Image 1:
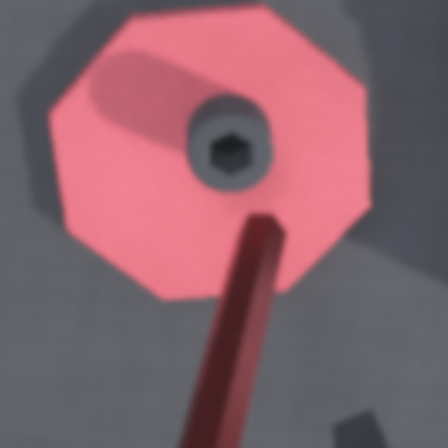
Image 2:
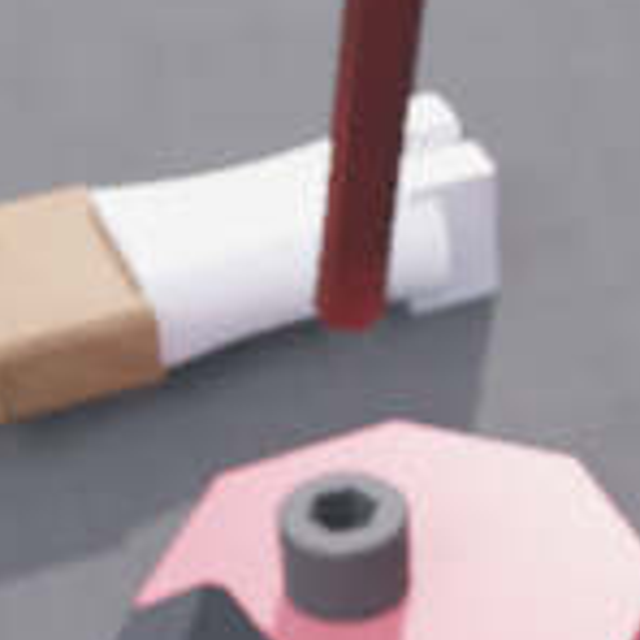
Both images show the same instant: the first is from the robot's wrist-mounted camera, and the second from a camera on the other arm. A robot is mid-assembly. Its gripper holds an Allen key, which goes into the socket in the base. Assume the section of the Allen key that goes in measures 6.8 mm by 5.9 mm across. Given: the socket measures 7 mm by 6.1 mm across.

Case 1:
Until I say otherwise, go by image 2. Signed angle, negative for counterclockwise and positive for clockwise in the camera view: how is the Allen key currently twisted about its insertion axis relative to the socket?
22°

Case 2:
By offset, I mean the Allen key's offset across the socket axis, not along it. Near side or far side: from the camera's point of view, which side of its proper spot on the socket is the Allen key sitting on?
Far side

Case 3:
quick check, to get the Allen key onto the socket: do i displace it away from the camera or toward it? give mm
toward the camera, 4 mm

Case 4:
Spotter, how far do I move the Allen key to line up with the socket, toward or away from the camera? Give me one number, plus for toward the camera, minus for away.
+4 mm

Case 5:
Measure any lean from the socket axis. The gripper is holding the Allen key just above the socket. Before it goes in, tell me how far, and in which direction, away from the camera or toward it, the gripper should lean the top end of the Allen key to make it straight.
8 degrees, away from the camera

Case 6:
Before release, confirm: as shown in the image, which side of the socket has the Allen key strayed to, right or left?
Right

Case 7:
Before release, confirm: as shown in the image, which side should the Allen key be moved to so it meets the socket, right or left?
Left

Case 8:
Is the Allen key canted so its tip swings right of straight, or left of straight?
Left

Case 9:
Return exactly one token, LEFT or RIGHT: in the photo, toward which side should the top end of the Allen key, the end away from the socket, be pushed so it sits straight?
LEFT
